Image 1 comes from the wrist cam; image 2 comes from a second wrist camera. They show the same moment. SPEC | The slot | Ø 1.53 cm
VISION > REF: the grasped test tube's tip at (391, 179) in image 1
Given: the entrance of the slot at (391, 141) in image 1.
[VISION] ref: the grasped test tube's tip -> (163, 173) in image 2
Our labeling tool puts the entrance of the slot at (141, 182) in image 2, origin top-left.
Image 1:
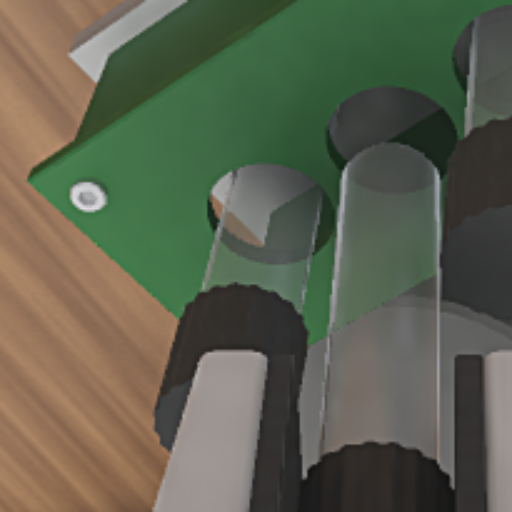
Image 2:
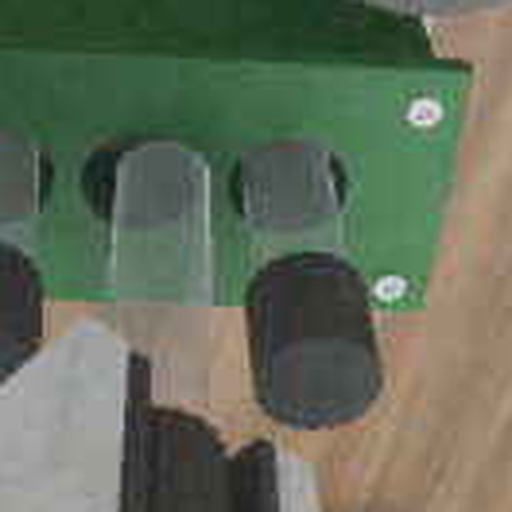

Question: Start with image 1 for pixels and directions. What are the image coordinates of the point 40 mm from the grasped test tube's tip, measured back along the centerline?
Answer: (379, 440)
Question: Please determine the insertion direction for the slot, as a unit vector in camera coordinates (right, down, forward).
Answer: [0.06, -0.50, 0.86]
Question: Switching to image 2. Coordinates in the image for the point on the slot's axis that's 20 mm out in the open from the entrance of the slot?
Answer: (144, 291)
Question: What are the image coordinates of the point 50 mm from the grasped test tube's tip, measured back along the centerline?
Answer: (155, 483)
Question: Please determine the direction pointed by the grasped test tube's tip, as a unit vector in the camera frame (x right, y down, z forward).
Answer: [0.00, -0.50, 0.86]
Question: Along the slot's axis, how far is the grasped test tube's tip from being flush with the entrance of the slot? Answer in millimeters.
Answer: 1.9 mm
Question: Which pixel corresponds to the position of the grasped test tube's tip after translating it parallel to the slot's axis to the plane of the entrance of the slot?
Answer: (162, 163)
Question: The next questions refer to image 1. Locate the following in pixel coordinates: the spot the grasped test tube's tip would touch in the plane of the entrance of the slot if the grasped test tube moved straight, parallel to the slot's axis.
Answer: (392, 168)
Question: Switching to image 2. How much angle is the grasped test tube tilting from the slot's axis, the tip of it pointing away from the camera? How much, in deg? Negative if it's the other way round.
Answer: 2
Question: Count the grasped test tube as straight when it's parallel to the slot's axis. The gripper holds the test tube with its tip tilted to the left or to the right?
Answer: The tip is tilted to the right.
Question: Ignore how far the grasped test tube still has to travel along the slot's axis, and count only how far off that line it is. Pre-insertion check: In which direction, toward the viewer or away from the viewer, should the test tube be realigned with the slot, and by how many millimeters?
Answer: Away from the viewer, 2.9 mm
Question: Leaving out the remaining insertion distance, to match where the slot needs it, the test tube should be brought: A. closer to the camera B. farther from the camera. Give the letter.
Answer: B
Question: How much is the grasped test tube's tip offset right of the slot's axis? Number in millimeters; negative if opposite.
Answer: 2.8
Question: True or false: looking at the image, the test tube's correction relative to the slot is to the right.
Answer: False
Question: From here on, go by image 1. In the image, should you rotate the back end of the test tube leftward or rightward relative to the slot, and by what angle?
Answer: Leftward, 3°
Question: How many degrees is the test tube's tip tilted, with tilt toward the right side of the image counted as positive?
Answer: -3°
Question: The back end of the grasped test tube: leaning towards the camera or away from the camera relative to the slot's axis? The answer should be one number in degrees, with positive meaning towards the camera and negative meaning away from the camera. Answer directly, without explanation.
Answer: 1
